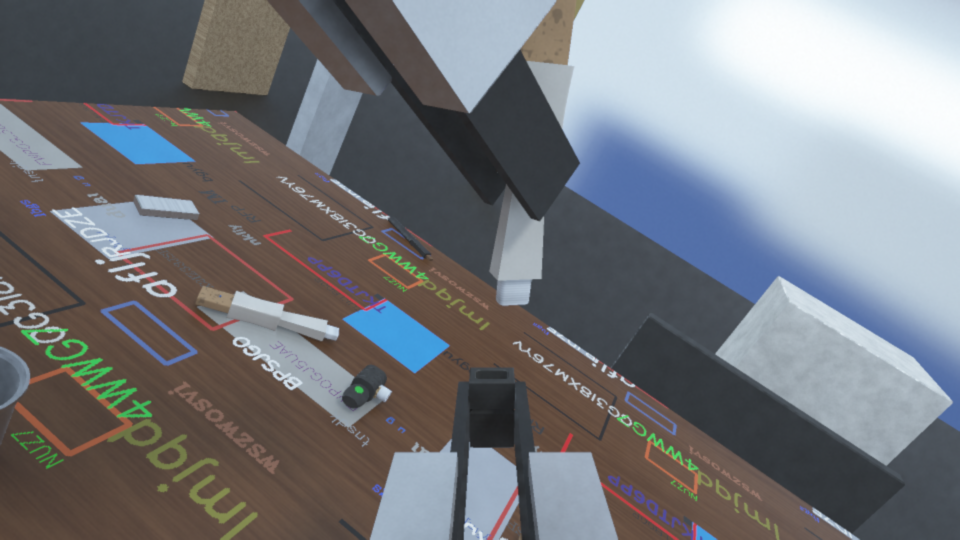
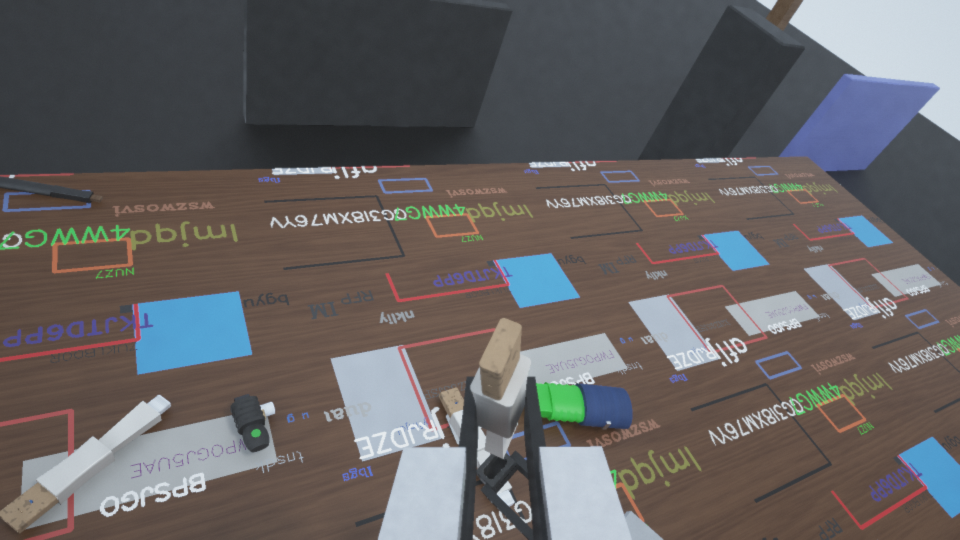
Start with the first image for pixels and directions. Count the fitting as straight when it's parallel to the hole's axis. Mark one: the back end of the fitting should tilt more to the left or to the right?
left

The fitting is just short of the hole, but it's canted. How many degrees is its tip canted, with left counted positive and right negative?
+5°

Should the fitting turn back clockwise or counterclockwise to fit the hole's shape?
clockwise

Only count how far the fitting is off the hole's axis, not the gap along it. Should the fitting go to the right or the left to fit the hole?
It should go to the left.

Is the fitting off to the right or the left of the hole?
It's off to the right.

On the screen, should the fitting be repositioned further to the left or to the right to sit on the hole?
It should be repositioned further to the left.

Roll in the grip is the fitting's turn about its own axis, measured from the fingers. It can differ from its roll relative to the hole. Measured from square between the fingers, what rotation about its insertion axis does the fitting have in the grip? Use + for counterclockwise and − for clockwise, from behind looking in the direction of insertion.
-24°
